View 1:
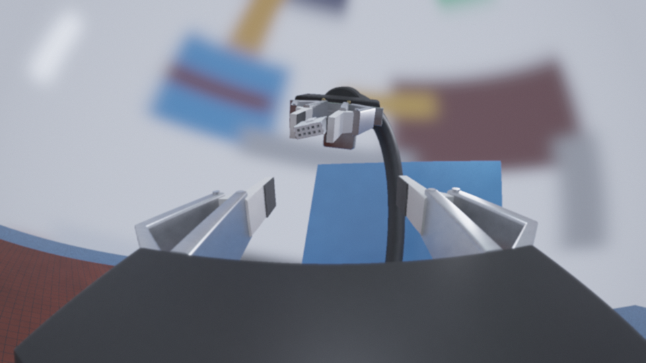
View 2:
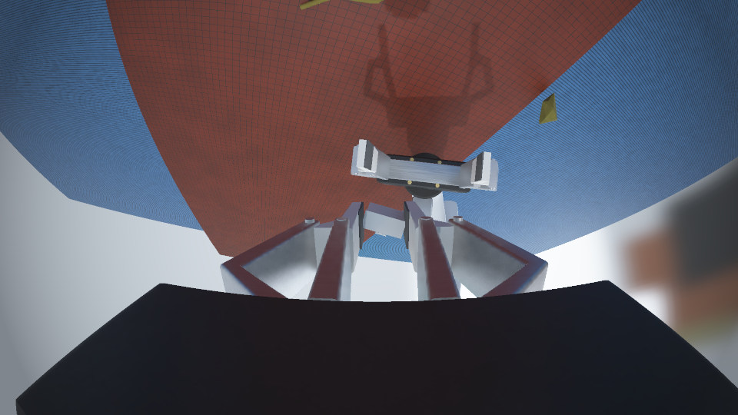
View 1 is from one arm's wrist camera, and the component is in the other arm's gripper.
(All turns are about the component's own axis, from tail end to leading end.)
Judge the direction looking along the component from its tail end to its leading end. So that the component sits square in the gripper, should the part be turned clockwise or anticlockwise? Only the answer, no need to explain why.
Anticlockwise
